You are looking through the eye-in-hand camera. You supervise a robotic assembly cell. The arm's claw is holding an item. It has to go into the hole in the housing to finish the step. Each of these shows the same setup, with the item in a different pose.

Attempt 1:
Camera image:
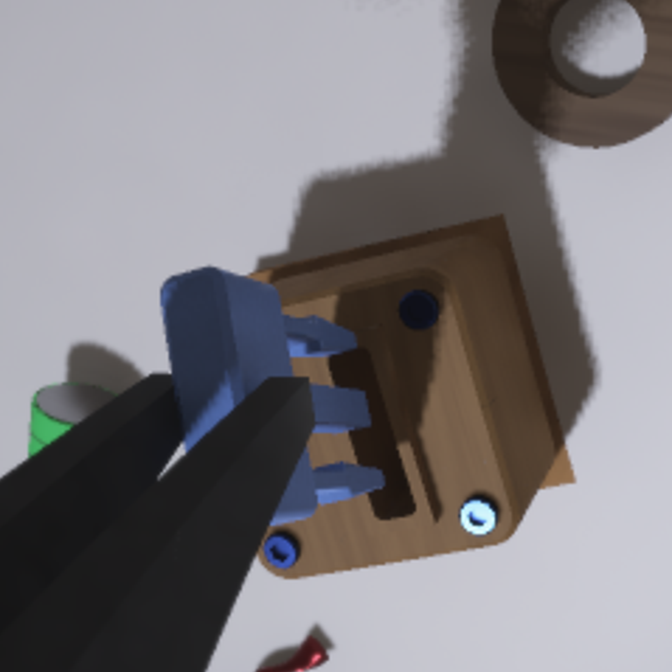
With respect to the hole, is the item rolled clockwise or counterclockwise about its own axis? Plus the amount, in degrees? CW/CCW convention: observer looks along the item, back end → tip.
1° counterclockwise

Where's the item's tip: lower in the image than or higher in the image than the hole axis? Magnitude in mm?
4.6 mm higher

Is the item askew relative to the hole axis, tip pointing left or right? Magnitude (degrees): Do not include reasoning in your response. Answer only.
2° right

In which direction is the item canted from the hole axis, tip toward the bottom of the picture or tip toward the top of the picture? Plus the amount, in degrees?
19° down

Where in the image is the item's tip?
(351, 412)

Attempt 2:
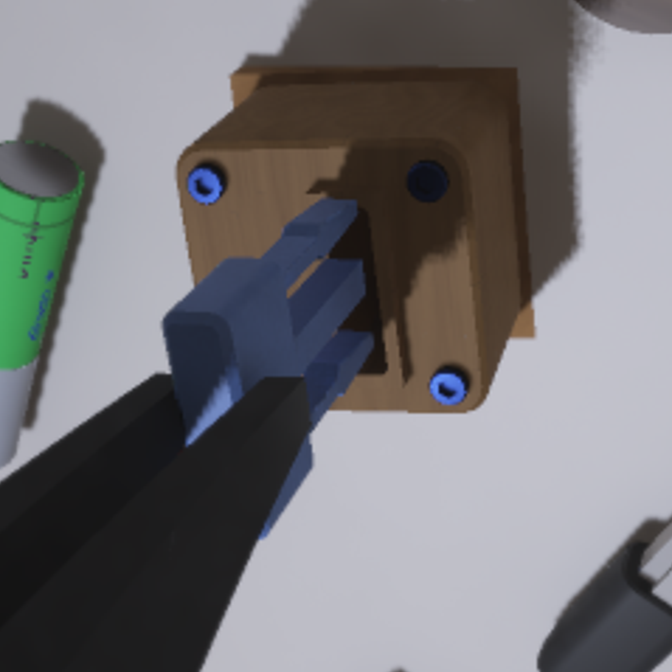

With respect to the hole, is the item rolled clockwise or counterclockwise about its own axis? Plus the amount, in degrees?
0°

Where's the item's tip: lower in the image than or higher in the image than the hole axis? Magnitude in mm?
3.6 mm higher

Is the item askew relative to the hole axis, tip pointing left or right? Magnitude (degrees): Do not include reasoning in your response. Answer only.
4° right

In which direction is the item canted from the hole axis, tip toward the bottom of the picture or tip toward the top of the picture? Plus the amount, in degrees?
1° down

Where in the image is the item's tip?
(346, 274)

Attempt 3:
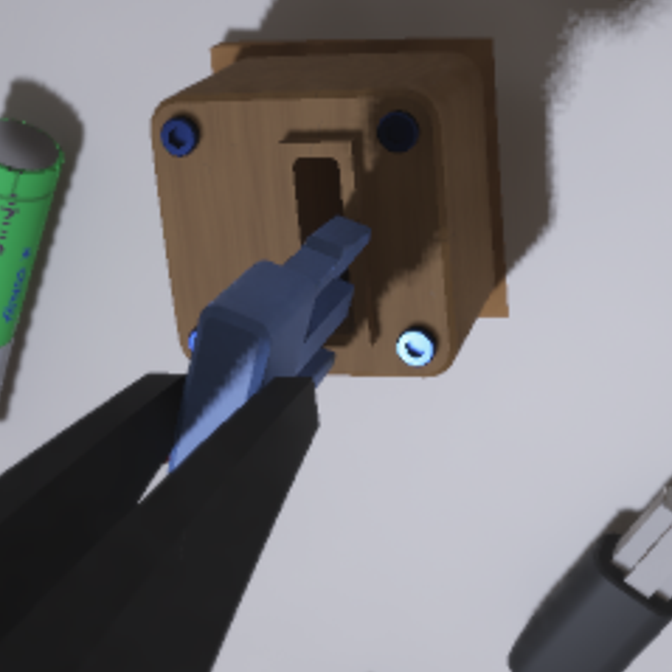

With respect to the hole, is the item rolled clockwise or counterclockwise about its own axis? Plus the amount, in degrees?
21° clockwise

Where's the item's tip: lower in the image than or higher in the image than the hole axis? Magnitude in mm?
5.7 mm lower

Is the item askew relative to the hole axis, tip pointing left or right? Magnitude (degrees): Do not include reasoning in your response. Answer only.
1° right

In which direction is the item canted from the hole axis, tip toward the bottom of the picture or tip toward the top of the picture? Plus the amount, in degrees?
0°

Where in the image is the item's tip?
(333, 292)

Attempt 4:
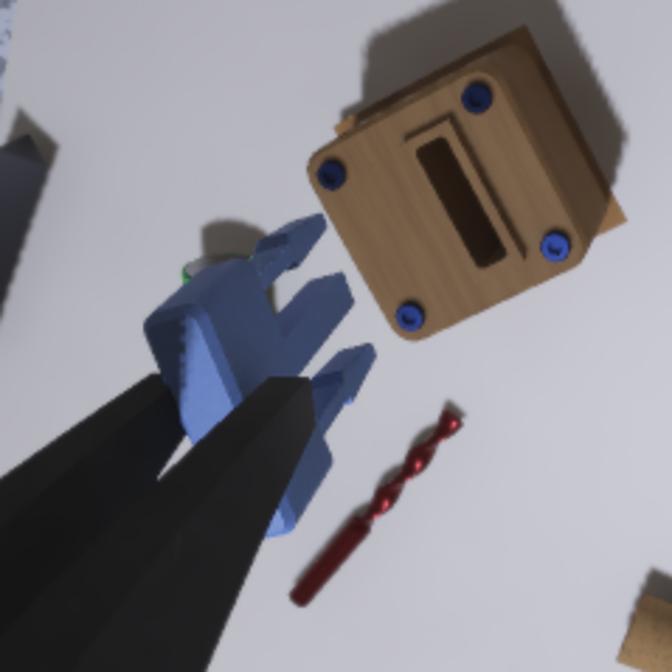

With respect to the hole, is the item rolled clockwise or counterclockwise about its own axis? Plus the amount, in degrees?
11° clockwise

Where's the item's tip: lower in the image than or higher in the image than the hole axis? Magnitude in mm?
4.5 mm higher

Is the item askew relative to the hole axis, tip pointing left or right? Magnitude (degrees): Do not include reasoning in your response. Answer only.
1° left

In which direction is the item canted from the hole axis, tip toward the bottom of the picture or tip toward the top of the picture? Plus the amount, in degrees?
2° up

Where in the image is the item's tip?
(332, 290)
